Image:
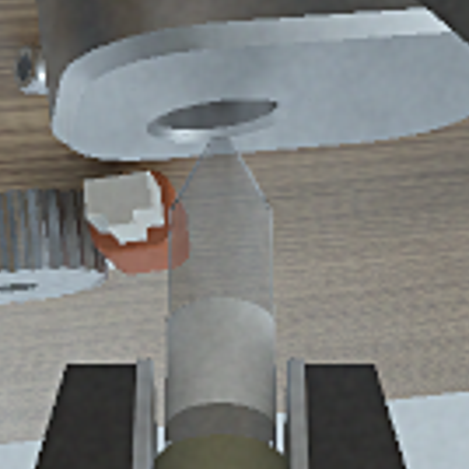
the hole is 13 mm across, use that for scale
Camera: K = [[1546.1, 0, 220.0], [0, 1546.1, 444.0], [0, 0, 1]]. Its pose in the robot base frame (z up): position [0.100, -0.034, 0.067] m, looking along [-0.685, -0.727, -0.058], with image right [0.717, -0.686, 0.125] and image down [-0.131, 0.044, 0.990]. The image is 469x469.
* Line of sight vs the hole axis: 74.9°
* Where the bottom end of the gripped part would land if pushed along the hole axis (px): (217, 124)
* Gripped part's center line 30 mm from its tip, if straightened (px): (256, 427)

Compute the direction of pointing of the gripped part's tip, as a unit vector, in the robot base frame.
[-0.22, -0.39, -0.89]
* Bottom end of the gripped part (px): (220, 143)

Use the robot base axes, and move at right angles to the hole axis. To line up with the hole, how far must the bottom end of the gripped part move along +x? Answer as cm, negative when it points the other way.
+0.08

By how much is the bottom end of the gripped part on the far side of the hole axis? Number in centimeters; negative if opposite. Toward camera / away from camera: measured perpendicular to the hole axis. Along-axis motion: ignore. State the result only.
+0.12

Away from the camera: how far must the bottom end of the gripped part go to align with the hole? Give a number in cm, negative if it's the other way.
-0.12

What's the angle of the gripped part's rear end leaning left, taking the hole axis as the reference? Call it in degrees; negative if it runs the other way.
+5.7

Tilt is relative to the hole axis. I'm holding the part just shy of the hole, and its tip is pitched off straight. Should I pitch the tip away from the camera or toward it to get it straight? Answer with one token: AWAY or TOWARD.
TOWARD

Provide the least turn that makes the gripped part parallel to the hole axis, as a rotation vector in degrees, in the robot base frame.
[23, -13, 0]

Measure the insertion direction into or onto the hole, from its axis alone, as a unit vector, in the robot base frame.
[0.00, 0.00, -1.00]
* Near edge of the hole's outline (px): (215, 104)
